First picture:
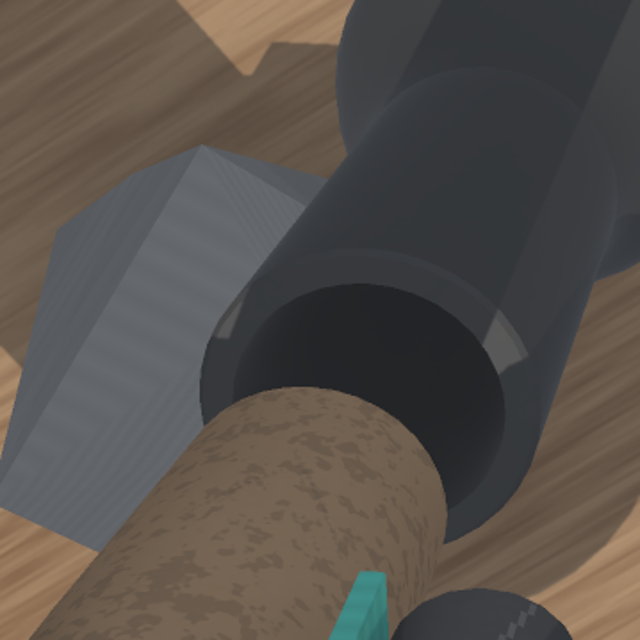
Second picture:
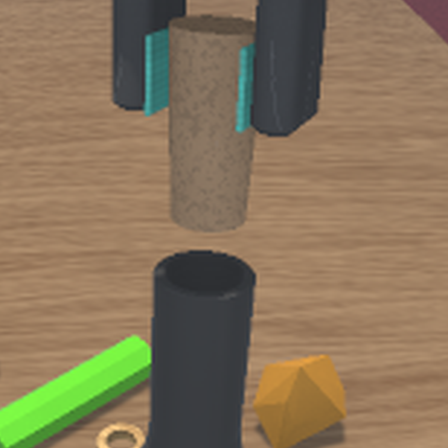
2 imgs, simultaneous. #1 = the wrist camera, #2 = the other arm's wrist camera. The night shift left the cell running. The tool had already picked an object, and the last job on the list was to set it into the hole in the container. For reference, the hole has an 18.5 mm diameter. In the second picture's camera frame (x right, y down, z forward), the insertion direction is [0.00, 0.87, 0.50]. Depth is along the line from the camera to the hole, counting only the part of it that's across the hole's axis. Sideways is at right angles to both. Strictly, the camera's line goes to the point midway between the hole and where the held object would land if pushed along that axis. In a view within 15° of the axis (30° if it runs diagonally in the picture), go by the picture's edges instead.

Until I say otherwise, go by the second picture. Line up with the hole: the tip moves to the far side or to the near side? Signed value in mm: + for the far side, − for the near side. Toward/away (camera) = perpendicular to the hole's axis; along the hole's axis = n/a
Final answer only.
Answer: 0.1
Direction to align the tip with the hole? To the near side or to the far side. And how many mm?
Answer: far side, 0.1 mm
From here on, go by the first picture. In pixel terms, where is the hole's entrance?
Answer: (369, 408)
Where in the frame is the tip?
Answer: (312, 507)
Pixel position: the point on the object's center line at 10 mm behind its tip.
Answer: (264, 595)
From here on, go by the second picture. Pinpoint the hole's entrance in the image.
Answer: (204, 272)
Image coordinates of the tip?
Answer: (207, 216)
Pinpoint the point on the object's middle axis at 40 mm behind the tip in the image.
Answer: (216, 35)
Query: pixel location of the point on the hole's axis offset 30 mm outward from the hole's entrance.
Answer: (211, 146)
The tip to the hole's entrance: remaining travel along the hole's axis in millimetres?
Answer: 13.9 mm
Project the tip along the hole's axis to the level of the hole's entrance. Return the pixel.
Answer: (204, 272)
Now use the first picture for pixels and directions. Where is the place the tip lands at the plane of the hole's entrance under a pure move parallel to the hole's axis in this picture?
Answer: (368, 406)
